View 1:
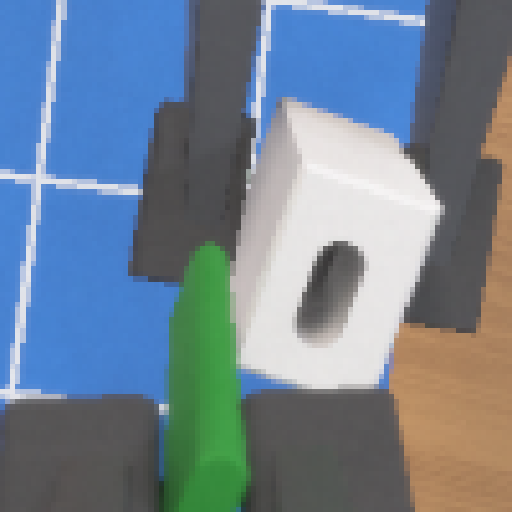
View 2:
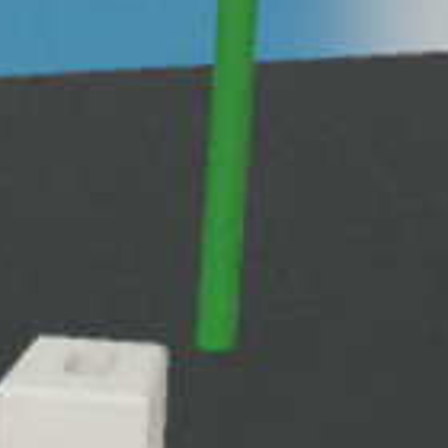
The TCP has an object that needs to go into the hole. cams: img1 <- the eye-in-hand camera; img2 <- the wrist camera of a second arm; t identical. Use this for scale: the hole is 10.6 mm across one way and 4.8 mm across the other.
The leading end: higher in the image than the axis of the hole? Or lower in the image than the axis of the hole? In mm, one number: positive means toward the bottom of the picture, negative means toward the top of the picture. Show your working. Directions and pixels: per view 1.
Leading end at (199, 290), hole at (329, 294)
Gap along the axis ≈ 2.1 mm
Pushed straight in, it lands at (199, 285)
Its miss has a component of 9.9 px toward the top of the picture
Scale that way ≈ 10.5 px/mm
Offset = 9.9 / 10.5 = 0.9 mm
Answer: -0.9
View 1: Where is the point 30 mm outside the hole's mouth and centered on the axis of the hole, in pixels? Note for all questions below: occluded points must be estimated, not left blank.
(355, 380)
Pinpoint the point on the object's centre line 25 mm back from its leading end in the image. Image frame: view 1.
(200, 361)
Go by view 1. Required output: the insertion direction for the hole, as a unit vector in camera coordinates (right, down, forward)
[-0.04, -0.10, 0.99]
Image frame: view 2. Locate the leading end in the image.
(216, 342)
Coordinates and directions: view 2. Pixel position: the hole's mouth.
(91, 362)
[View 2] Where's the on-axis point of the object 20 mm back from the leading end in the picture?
(229, 135)
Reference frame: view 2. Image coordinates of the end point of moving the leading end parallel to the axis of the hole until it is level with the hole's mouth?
(215, 362)
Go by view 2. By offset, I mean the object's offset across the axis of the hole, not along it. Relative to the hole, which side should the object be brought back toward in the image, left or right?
Left
